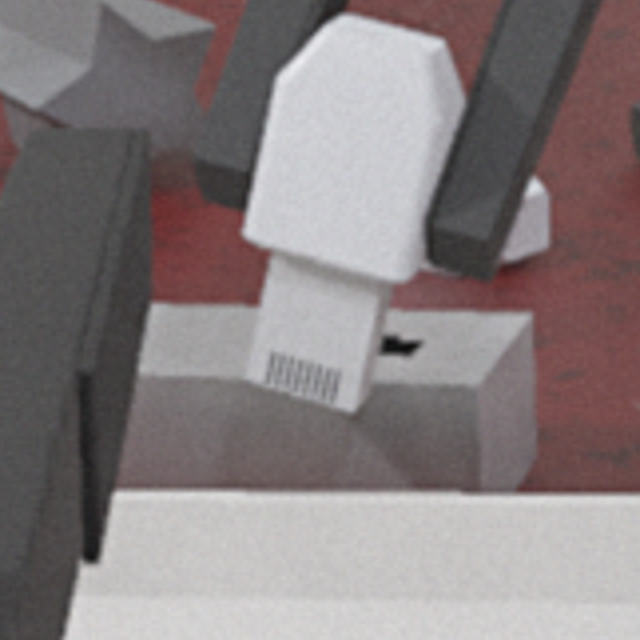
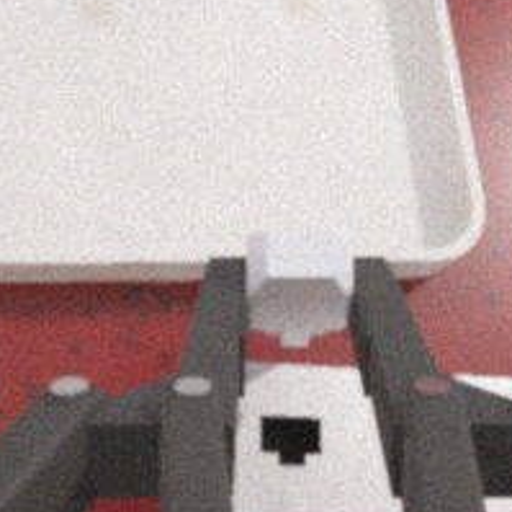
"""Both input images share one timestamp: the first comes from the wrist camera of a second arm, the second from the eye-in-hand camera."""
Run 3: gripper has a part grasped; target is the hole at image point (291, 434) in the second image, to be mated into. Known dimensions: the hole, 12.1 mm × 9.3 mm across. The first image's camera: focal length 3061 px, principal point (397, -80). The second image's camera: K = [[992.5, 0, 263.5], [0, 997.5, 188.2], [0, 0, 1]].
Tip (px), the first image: (307, 389)
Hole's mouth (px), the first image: (365, 346)
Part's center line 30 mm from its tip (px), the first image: (369, 108)
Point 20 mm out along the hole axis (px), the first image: (358, 166)
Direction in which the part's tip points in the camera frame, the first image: [-0.21, 0.96, 0.17]
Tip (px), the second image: (294, 318)
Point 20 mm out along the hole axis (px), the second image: (324, 413)
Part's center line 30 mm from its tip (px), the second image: (299, 268)
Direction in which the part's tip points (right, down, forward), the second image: [0.00, 0.40, 0.92]
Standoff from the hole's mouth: 1.6 mm
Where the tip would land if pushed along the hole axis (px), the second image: (291, 321)
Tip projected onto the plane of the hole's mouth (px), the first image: (307, 404)
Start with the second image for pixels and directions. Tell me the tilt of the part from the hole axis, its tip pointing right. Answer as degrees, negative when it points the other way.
14.8
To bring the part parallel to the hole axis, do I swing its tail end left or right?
Right
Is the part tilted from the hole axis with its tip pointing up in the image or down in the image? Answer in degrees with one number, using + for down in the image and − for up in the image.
-0.8
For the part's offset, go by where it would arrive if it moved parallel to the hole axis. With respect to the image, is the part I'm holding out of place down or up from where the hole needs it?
up
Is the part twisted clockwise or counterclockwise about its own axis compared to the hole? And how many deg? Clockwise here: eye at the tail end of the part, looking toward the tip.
0.0°
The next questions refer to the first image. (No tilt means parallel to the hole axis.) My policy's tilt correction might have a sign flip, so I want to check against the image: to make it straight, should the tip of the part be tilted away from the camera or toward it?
The tip should be tilted toward the camera.
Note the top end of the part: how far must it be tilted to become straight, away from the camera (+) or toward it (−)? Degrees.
3.3°
